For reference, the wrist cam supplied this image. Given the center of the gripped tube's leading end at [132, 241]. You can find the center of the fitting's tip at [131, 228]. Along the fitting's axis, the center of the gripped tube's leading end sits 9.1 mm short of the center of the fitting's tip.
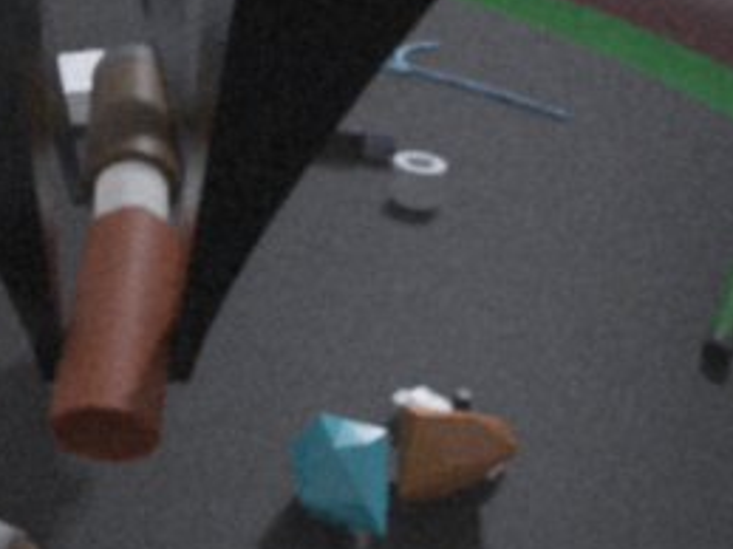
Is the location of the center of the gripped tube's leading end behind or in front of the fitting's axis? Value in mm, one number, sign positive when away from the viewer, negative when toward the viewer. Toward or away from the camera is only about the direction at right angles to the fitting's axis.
-3.3
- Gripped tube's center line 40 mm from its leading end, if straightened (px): [133, 381]
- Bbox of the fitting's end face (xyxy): [102, 204, 161, 250]
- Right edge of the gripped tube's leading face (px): [179, 245]
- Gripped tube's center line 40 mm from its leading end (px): [109, 397]
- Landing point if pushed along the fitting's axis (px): [131, 216]
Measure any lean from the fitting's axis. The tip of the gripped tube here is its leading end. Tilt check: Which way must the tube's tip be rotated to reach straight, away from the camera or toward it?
The tip must be rotated 8° away from the camera.
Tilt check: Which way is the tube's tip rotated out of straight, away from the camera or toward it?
The tip is rotated 8° toward the camera.
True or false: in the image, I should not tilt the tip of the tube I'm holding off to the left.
False
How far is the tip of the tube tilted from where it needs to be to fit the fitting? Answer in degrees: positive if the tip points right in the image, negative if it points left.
+6°
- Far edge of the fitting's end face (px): [131, 251]
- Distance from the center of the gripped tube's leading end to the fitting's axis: 3.3 mm
